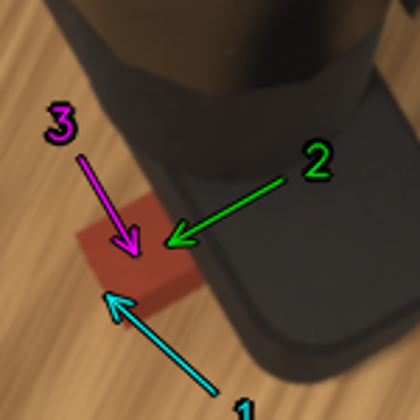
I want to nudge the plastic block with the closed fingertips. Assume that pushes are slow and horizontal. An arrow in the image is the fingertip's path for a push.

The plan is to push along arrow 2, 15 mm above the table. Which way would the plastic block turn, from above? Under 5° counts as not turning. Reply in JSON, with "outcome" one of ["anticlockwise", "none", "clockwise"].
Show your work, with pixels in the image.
The push goes from (282, 179) to (169, 243).
In the image, it goes mostly left.
The center of mass is at (141, 261).
The push's line passes through the center of mass.
Pushing left, through the center of mass, slides it with almost no turn.
Answer: {"outcome": "none"}
